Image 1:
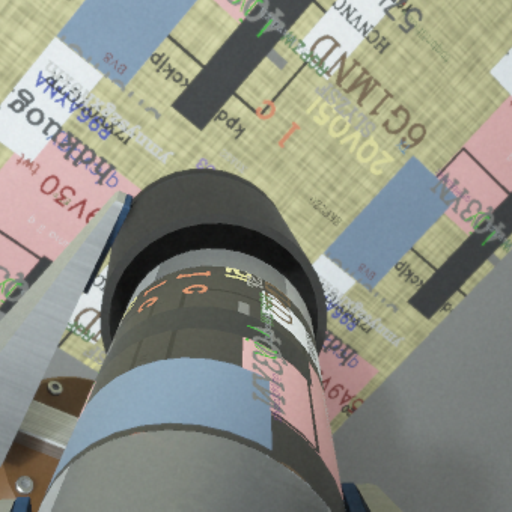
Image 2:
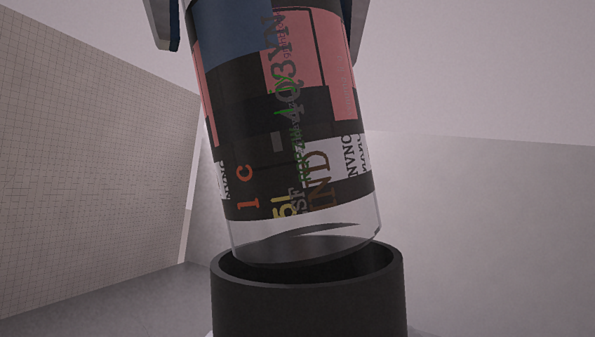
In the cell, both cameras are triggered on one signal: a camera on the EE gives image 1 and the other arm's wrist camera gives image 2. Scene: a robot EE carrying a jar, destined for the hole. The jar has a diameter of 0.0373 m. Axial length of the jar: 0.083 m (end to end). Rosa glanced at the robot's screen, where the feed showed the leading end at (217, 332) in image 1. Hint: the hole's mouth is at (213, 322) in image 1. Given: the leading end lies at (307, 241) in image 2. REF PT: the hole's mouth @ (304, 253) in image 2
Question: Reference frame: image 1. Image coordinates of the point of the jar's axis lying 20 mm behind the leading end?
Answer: (210, 389)

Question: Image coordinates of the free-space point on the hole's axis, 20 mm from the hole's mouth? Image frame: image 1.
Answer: (223, 376)

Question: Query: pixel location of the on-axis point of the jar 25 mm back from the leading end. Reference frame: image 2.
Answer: (288, 144)

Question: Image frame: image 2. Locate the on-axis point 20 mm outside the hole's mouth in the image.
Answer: (300, 174)

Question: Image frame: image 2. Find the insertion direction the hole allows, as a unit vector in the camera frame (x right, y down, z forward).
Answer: [0.05, 1.00, -0.03]

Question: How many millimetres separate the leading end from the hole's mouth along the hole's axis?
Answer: 3 mm

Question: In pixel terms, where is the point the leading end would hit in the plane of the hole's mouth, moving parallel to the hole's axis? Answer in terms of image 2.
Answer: (308, 253)

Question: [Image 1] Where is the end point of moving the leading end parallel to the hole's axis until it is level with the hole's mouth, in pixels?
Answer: (216, 325)

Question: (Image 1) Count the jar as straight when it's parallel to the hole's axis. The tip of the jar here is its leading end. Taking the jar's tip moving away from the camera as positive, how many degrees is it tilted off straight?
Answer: 2°

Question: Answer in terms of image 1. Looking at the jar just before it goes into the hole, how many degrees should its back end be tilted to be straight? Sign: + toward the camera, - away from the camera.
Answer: -2°

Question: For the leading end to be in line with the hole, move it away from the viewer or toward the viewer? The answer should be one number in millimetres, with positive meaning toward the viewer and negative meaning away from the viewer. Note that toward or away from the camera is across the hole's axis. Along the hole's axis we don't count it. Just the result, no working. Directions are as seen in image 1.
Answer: 1

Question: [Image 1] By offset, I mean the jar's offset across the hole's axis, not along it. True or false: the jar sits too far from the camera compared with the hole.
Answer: True

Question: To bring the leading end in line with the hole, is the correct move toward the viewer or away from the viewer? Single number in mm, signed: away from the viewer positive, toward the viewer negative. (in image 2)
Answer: 0
